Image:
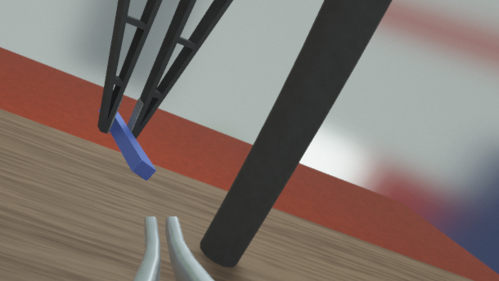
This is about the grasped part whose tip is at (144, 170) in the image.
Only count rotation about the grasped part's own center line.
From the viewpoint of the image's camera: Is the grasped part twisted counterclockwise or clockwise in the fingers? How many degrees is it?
20.8° clockwise
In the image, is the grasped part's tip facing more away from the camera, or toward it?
toward
